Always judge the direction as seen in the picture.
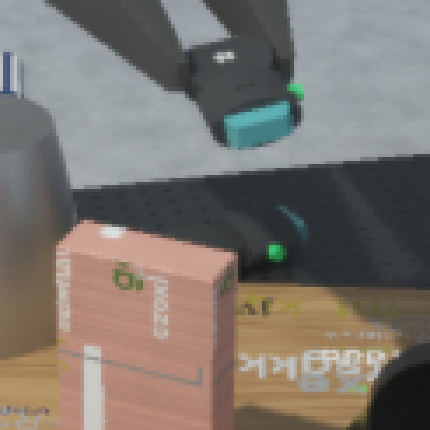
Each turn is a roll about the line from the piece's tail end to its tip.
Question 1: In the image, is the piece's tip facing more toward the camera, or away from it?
Toward

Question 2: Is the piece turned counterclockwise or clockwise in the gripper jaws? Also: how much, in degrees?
Counterclockwise, 14°

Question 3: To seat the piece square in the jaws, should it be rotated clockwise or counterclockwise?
Clockwise
